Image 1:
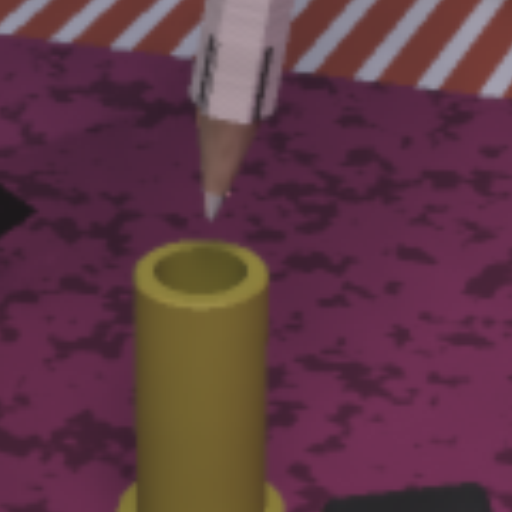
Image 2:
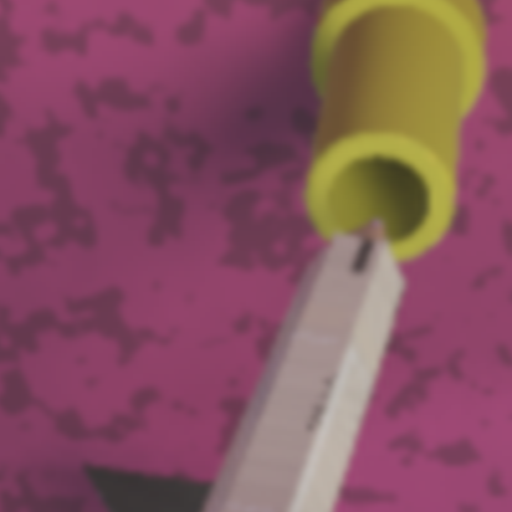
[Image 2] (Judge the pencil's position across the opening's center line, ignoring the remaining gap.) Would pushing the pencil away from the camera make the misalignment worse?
No
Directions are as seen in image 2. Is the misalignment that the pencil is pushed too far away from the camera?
No
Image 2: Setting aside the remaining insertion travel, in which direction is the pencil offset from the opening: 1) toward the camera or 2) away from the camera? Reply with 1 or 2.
1
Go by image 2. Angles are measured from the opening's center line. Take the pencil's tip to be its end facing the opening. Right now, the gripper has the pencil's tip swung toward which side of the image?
Right
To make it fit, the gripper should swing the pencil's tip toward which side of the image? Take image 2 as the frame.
Left
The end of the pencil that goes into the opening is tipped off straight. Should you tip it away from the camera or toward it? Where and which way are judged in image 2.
toward
